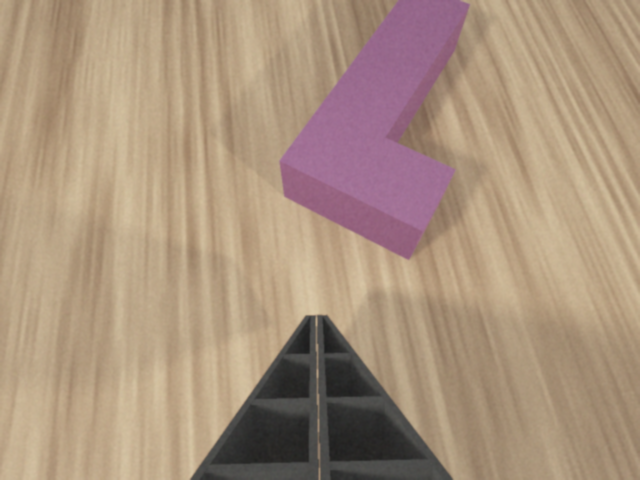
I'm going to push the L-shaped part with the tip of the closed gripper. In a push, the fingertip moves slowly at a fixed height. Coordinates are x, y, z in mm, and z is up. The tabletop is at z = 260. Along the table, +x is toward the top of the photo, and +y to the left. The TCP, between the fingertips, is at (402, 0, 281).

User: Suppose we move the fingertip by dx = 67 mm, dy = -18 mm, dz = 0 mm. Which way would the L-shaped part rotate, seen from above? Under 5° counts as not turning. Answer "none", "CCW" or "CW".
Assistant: none

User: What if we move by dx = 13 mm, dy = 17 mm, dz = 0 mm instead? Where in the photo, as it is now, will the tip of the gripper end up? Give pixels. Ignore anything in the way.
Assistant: (264, 296)

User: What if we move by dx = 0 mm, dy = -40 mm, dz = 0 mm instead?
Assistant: (448, 338)

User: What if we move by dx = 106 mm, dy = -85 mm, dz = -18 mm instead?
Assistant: (510, 109)

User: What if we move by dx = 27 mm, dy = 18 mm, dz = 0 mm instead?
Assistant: (261, 255)

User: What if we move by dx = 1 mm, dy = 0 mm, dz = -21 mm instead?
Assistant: (317, 349)
